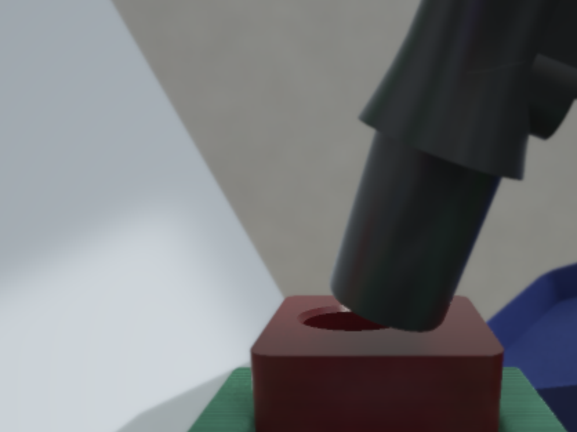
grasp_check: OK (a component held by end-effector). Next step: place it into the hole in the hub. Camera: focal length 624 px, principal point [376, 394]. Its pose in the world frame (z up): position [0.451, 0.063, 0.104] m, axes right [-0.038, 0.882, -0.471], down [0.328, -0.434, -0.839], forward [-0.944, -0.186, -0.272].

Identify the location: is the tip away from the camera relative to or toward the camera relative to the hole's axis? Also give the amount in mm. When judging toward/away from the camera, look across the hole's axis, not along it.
Toward, 16.4 mm
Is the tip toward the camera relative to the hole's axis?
Yes
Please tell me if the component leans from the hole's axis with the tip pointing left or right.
Left
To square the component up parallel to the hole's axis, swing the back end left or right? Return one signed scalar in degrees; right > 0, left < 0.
-18.3
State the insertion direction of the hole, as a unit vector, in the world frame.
[-0.02, -0.47, -0.88]
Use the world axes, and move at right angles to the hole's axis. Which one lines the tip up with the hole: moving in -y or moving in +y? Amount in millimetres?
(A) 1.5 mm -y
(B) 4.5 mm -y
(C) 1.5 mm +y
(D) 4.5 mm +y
B
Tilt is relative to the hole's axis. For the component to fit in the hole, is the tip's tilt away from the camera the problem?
Yes
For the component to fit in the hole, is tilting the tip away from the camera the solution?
No
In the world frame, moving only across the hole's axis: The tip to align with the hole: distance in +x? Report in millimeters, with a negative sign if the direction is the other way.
-16.1
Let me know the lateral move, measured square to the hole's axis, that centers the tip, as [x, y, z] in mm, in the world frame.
[-16.1, -4.5, 2.7]
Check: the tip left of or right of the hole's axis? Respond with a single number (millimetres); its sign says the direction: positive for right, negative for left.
+4.5
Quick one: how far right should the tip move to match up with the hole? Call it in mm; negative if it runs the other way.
-4.5
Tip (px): [385, 304]
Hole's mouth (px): [354, 316]
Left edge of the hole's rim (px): [303, 316]
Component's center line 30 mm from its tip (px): [471, 64]
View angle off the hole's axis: 77.0 degrees
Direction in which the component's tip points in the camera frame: [-0.32, 0.83, 0.46]
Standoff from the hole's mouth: 5.5 mm
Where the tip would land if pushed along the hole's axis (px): [385, 343]
